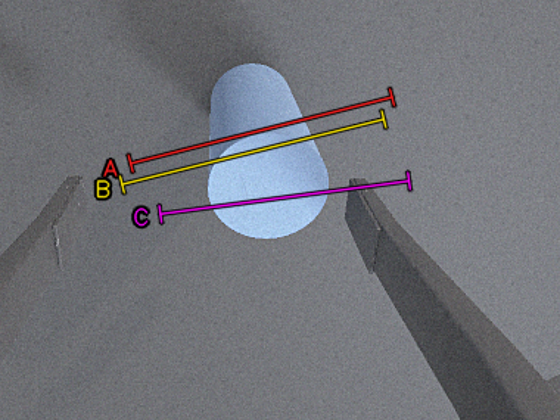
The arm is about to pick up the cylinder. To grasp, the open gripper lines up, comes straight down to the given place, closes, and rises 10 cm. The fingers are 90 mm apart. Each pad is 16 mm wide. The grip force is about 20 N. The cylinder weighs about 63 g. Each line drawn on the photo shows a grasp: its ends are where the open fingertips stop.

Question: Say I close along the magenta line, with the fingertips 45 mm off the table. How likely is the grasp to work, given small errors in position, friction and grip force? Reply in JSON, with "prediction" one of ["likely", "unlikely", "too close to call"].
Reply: {"prediction": "unlikely"}
